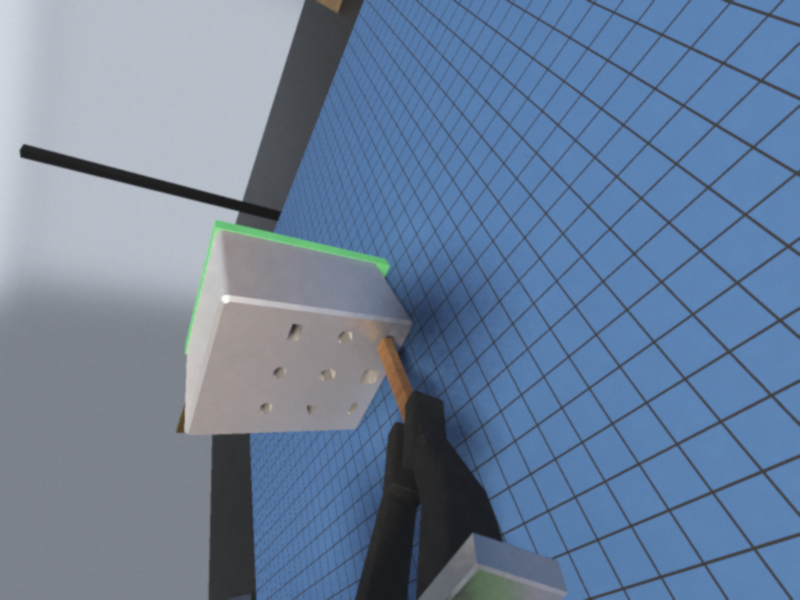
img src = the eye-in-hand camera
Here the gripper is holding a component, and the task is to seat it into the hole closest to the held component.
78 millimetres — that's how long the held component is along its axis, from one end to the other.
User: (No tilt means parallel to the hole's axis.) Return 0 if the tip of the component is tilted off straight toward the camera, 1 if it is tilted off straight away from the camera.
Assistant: 1
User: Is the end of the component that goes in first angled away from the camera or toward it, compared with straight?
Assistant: away
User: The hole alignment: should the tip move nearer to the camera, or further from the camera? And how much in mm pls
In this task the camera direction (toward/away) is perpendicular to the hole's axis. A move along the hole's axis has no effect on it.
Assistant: 3 mm further
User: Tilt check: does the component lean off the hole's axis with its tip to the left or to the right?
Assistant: Right
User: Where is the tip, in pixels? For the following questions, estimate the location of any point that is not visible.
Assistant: (383, 343)
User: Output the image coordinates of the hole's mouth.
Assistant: (388, 341)
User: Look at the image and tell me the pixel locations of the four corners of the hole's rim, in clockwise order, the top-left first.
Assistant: (387, 335), (395, 336), (389, 348), (381, 347)
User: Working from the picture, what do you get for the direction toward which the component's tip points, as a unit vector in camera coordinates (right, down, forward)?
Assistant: [-0.29, -0.59, 0.75]
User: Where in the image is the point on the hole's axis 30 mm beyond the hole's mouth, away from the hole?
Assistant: (412, 388)
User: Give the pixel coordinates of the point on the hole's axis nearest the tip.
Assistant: (389, 344)
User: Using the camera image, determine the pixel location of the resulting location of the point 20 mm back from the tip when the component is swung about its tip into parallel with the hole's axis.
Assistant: (399, 373)
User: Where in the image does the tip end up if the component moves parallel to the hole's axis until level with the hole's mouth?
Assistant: (382, 340)
